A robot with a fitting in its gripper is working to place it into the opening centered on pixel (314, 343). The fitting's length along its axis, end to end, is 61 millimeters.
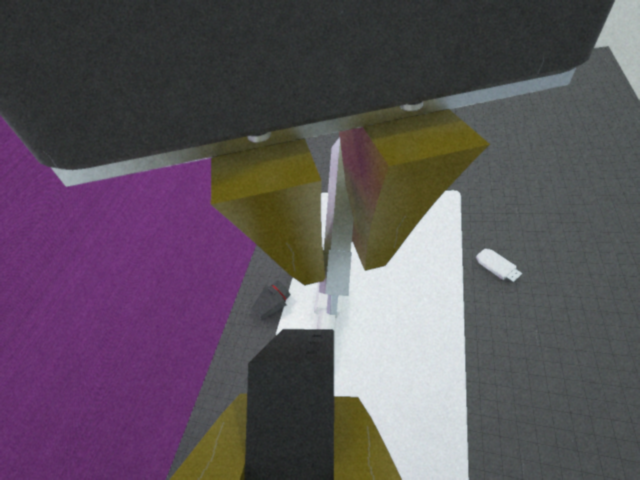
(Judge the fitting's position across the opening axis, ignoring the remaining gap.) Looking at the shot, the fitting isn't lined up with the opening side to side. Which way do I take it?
Left

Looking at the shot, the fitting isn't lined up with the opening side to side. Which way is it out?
Right

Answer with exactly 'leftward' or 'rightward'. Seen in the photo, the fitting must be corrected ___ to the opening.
leftward

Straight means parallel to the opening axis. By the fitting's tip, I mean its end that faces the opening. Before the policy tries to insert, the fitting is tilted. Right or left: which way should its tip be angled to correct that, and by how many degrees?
Right, 4.3 degrees

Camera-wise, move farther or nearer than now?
Nearer
